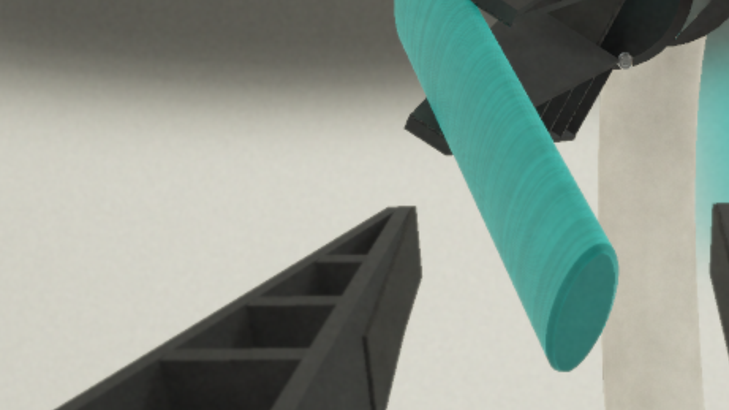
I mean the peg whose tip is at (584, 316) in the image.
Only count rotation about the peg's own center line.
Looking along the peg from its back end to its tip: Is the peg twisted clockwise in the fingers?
yes
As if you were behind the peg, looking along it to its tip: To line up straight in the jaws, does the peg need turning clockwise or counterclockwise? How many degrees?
counterclockwise, 16°
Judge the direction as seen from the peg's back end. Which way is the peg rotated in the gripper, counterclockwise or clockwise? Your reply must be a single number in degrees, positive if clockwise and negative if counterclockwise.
16
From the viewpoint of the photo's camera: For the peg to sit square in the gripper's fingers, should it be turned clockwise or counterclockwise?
clockwise
